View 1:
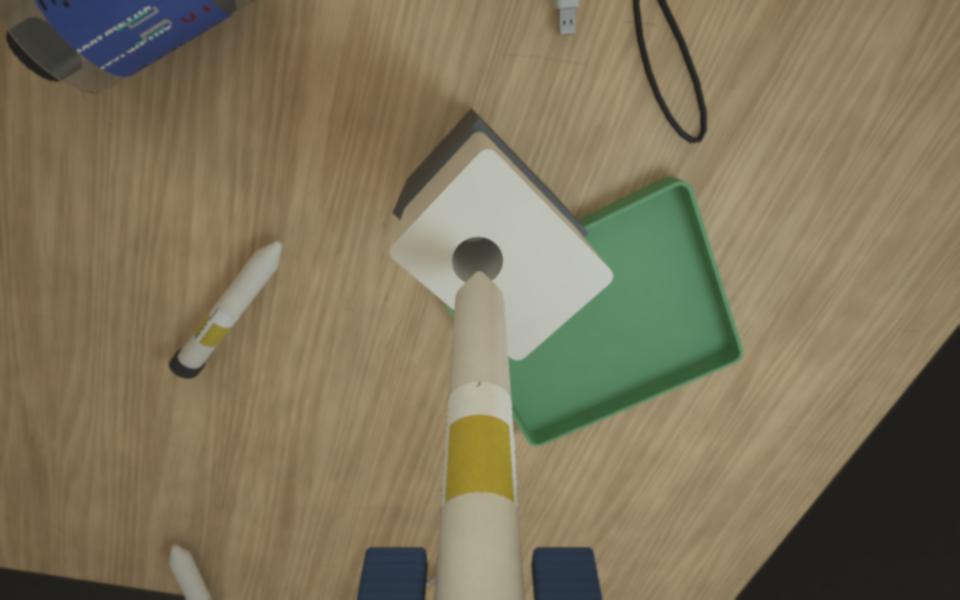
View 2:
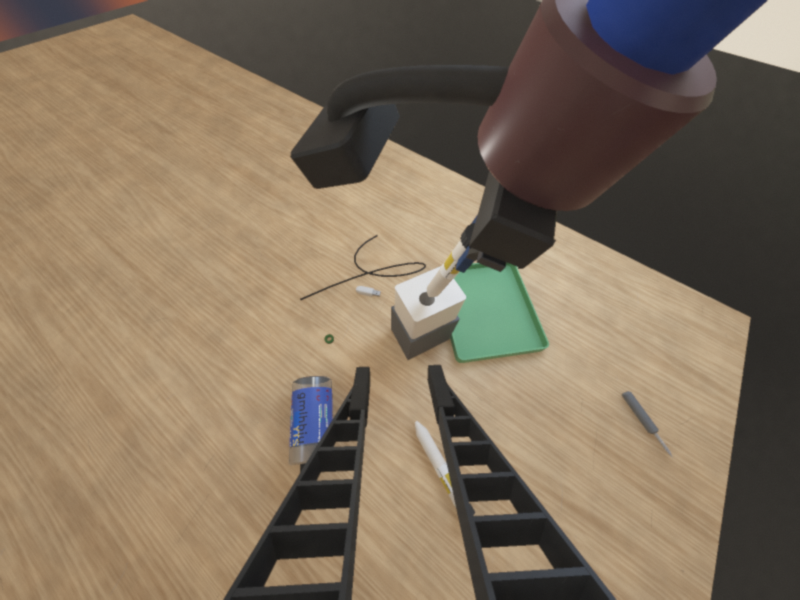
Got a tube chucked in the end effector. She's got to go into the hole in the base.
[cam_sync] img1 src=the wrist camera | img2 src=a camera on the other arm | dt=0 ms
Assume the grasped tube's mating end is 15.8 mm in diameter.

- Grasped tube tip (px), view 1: [479, 276]
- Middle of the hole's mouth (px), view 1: [477, 261]
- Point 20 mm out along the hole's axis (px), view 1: [480, 282]
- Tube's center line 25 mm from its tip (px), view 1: [479, 321]
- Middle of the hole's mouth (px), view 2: [426, 298]
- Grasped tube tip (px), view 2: [429, 295]
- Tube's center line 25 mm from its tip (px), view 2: [436, 286]
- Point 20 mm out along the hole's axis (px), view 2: [429, 289]
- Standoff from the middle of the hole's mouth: 9.0 mm
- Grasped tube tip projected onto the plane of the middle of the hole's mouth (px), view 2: [428, 299]
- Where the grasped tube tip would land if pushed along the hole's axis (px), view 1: [478, 266]
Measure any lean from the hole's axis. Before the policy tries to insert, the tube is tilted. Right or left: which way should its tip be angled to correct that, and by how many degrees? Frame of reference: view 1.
Left, 4 degrees
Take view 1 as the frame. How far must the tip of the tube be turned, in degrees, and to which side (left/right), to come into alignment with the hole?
4 degrees, left
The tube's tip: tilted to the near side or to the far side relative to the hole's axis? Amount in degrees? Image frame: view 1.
11 degrees to the near side
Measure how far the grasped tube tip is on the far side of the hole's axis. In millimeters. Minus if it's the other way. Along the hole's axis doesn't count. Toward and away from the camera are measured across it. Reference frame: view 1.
2.1
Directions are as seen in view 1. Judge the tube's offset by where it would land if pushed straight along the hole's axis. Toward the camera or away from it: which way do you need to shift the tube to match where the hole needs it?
Toward
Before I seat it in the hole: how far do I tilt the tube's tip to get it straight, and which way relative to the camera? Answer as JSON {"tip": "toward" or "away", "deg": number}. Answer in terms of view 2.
{"tip": "toward", "deg": 4}
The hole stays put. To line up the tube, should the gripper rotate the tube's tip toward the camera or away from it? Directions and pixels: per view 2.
Rotate the tip 4° toward the camera.
